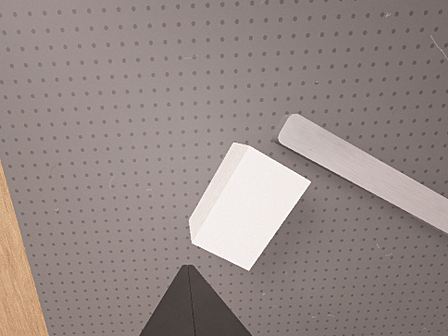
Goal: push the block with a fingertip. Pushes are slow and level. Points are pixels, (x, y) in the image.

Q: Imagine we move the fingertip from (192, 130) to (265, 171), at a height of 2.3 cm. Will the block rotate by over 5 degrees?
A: Yes
